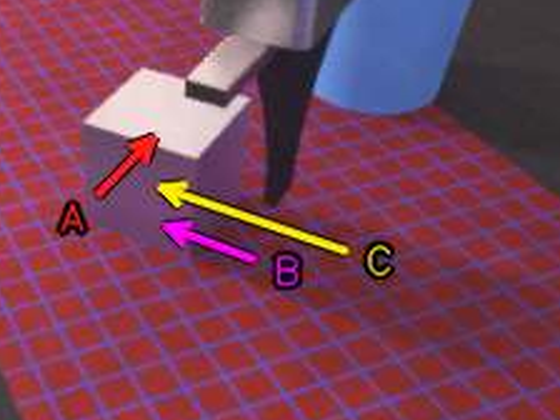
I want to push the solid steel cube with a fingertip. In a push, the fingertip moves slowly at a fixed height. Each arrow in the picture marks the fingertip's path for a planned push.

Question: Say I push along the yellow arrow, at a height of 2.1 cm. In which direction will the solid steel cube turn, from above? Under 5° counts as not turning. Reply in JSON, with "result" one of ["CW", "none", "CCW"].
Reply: {"result": "CW"}
